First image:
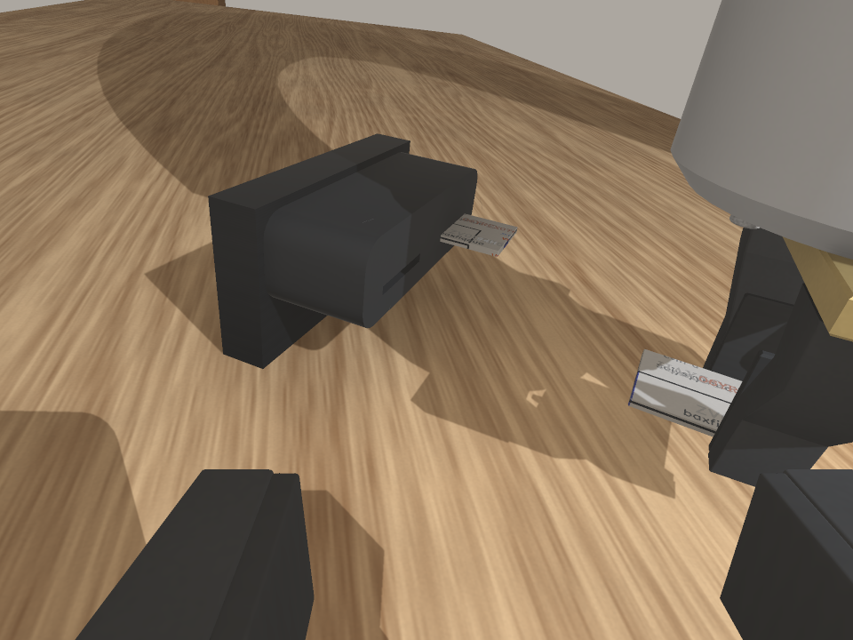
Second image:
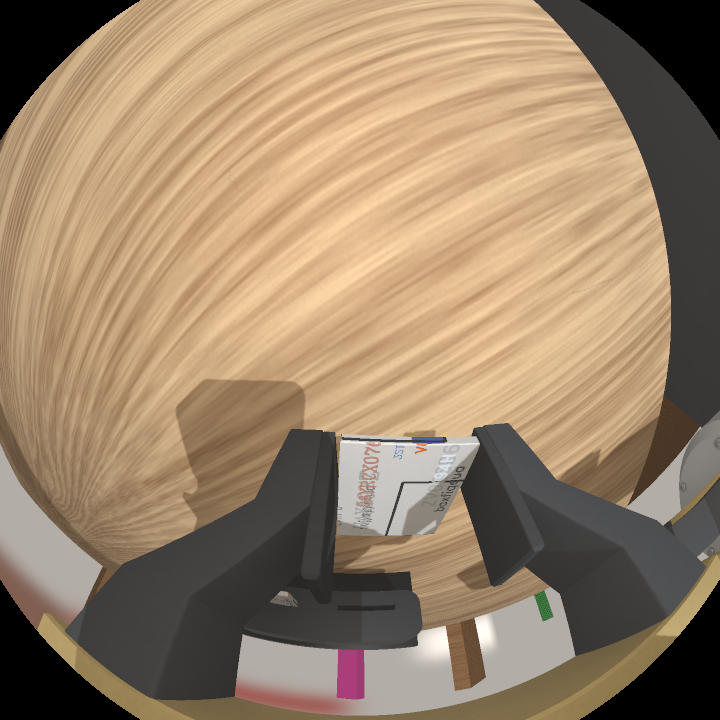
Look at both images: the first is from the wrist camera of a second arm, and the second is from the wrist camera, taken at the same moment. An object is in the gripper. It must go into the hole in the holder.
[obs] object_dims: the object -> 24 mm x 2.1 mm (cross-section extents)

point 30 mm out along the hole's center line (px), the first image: (507, 303)
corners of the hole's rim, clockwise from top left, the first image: (383, 286), (420, 253), (419, 261), (382, 295)
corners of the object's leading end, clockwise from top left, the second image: (337, 527), (432, 527), (433, 534), (336, 534)
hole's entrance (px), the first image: (402, 273)
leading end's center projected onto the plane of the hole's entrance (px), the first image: (394, 300)
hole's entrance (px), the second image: (366, 608)
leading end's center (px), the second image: (386, 532)
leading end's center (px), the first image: (636, 375)

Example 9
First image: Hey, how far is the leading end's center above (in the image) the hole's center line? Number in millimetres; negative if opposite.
-7.7

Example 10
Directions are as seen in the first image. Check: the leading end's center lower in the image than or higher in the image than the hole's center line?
lower
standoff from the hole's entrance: 65.1 mm
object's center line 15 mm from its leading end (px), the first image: (701, 397)

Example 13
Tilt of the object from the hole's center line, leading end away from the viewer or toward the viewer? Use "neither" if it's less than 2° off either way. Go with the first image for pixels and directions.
away

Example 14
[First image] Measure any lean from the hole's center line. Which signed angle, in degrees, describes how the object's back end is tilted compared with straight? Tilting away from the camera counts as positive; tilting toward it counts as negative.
-4°
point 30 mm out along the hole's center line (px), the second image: (368, 592)

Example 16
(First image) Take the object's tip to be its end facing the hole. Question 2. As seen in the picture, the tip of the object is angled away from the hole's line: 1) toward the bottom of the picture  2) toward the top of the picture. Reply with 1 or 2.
2

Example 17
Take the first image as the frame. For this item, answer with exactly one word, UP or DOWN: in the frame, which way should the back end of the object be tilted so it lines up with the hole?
UP
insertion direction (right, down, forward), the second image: [0.00, 0.91, 0.41]
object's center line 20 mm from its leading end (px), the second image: (401, 485)
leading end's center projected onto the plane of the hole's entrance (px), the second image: (374, 594)
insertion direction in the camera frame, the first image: [-0.92, -0.29, 0.27]

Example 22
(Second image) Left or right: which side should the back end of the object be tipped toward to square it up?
Left

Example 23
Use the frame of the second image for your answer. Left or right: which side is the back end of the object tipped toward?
Right
